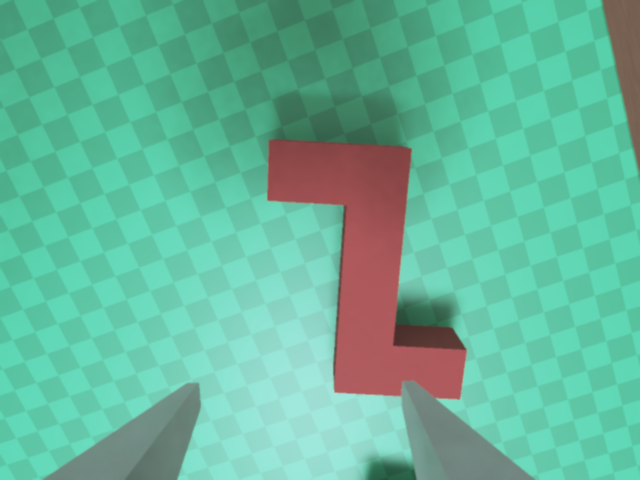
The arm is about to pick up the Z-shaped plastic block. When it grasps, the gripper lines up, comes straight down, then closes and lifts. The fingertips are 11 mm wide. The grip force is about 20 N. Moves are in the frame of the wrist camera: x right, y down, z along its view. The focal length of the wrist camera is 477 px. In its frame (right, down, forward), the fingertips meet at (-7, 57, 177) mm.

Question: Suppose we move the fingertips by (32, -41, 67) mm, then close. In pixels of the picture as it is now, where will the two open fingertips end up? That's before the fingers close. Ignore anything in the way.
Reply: (295, 273) and (441, 271)

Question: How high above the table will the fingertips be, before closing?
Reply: 23 mm

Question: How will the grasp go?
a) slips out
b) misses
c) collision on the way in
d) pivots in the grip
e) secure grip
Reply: e

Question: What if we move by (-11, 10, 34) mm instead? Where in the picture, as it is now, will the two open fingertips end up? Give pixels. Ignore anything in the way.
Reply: (194, 391) and (363, 390)

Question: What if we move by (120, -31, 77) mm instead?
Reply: (461, 289) and (602, 288)

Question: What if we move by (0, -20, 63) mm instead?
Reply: (231, 314) and (380, 313)

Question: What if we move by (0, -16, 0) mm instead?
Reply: (200, 352) and (401, 350)
